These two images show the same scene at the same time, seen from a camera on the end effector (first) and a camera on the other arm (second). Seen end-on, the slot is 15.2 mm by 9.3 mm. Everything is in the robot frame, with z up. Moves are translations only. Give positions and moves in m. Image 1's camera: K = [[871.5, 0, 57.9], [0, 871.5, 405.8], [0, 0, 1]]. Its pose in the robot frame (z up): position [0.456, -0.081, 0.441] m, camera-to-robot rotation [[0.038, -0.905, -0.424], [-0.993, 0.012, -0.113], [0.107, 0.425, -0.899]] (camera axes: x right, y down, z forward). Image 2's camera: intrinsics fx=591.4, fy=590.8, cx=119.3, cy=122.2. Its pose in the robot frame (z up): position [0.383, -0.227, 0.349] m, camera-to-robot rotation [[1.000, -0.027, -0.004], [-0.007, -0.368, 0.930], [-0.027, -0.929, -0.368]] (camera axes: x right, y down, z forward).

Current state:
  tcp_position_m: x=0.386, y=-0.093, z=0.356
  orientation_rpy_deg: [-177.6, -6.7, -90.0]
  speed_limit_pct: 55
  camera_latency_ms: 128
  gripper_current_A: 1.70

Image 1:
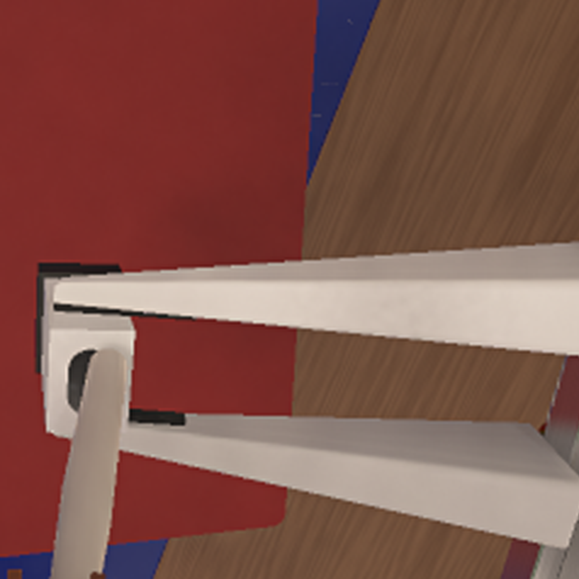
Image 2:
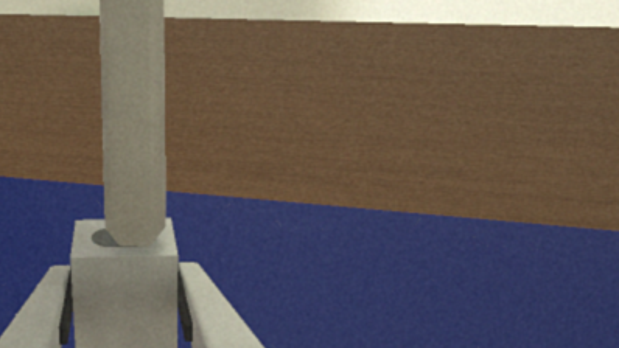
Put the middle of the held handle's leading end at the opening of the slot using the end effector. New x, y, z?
x=0.383, y=-0.089, z=0.355

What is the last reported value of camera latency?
128 ms
